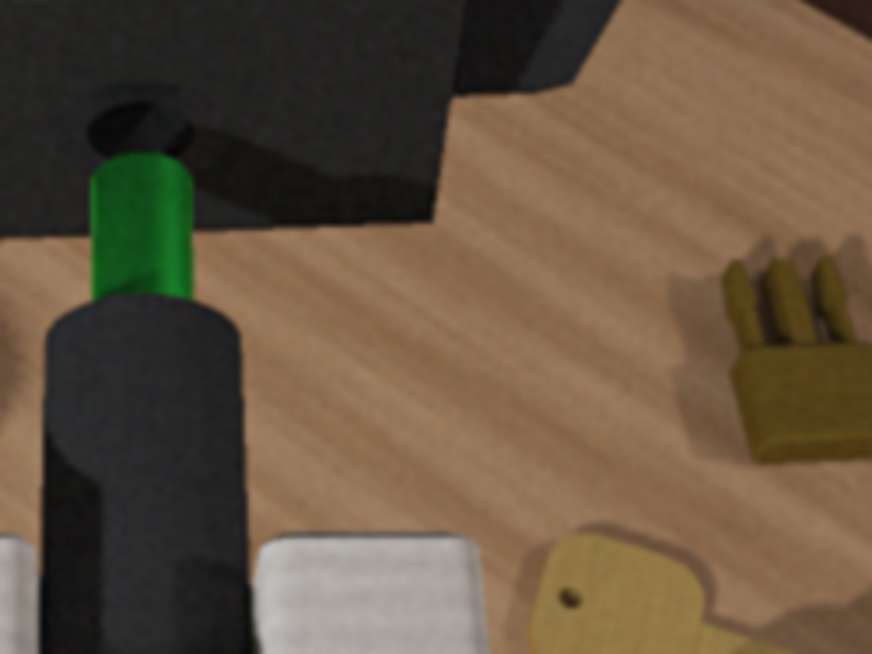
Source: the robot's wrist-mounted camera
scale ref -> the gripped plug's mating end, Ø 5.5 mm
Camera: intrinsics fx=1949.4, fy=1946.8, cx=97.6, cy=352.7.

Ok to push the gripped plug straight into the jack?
Yes. It's lined up and straight, so slide it straight in.
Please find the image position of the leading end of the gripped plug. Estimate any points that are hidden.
(141, 170)
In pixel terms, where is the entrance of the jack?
(140, 133)
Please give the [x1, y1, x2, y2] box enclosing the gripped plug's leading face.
[106, 150, 176, 189]
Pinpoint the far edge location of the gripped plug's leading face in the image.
(141, 189)
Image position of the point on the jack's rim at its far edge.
(141, 164)
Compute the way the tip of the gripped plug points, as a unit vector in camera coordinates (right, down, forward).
[0.00, -0.87, 0.49]
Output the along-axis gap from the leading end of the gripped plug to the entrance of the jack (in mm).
2.6 mm
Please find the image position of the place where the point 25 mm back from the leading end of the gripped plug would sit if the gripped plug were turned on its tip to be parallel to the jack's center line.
(146, 594)
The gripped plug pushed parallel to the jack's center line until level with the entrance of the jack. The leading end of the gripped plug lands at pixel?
(141, 131)
